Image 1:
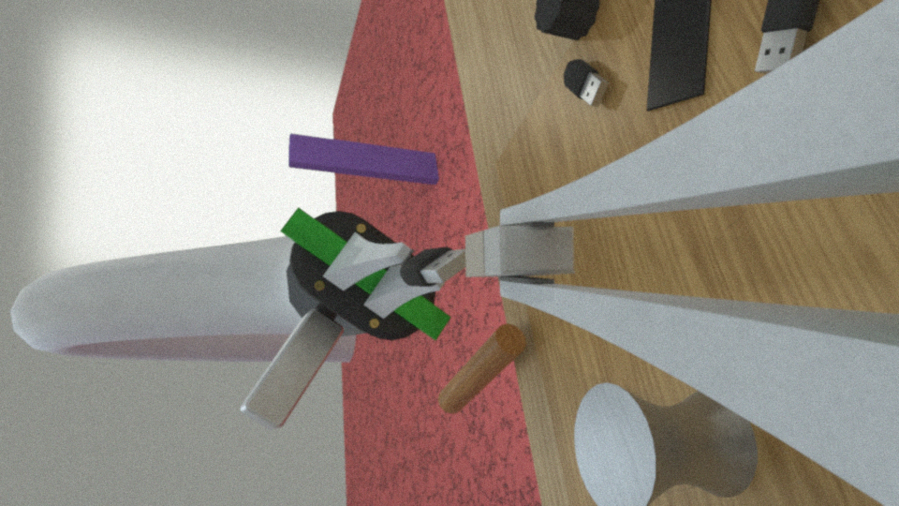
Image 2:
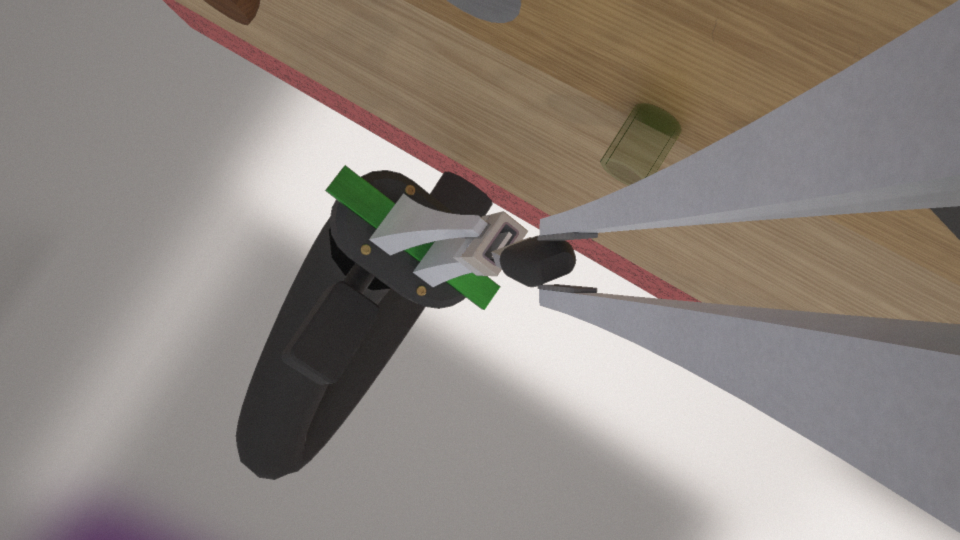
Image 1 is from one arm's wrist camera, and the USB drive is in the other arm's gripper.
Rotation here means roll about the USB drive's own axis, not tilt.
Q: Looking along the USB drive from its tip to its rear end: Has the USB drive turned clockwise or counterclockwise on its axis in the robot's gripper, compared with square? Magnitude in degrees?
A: 21° clockwise
